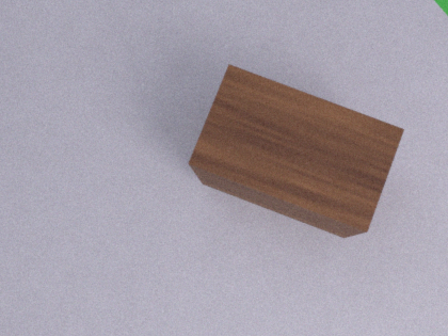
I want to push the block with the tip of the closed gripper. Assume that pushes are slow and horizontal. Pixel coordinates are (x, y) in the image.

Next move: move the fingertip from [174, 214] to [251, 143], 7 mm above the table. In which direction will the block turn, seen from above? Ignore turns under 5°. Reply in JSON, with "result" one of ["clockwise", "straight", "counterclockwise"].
{"result": "clockwise"}
